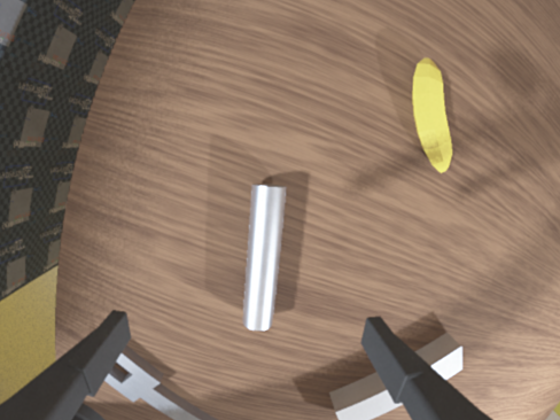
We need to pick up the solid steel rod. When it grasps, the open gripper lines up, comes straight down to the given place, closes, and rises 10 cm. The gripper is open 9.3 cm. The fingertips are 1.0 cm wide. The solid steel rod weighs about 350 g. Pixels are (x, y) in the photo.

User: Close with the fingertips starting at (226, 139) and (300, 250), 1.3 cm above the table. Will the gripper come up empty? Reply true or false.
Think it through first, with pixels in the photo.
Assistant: Way in: clear.
The fingers overlap it by 1.0 cm from their tips.
They meet a corner or a slope.
That's too steep for friction to hold.
Answer: true
